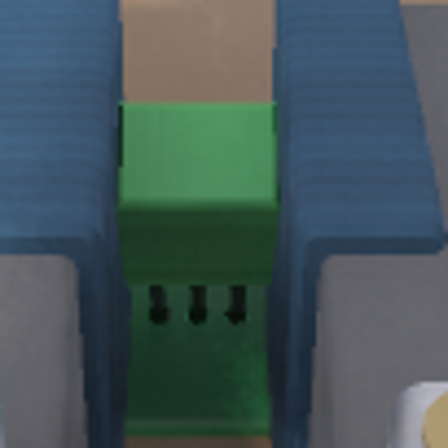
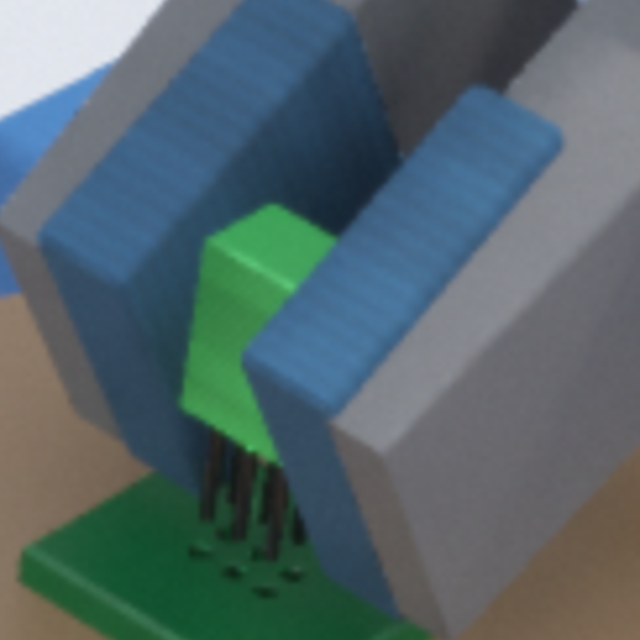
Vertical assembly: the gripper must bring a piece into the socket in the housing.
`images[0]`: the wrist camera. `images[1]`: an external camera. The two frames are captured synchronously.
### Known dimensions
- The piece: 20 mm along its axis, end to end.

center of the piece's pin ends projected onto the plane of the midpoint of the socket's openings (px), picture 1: x=197, y=296
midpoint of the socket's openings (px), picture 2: x=246, y=562
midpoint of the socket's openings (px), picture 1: x=198, y=296
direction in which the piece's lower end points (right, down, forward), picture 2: [-0.14, 0.87, 0.48]
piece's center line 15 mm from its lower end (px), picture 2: x=283, y=323

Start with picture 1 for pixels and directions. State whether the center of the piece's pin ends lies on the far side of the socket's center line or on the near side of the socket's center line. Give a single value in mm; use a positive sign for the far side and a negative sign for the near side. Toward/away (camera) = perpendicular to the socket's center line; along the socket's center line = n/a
0
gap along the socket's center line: 2 mm

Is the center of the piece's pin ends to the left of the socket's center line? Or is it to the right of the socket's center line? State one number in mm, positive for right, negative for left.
0
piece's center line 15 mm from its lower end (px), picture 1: x=198, y=191
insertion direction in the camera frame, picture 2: [-0.13, 0.87, 0.47]
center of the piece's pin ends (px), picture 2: x=252, y=529
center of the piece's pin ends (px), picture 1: x=198, y=283
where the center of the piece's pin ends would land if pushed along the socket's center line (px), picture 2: x=247, y=562
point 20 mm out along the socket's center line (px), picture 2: x=286, y=286
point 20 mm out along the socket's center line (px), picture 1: x=200, y=172
